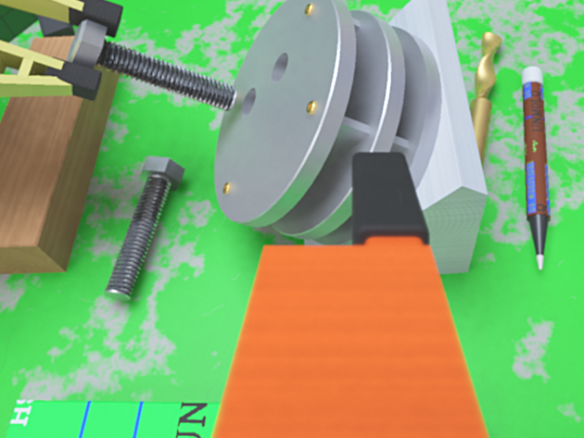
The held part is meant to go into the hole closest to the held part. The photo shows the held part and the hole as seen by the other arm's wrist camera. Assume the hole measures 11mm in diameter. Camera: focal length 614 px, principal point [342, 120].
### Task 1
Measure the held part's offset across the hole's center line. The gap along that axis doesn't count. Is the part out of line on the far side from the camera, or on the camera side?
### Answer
On the far side from the camera, 6 mm.
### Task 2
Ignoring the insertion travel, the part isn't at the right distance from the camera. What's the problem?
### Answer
It's too far from the camera.
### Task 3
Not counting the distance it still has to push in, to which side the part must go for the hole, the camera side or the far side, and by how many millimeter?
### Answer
To the camera side, 6 mm.
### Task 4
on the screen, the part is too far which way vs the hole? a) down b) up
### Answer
a
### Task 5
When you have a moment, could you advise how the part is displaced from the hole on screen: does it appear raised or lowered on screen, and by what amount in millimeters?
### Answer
Lowered, 1 mm
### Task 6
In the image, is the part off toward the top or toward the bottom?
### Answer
Bottom
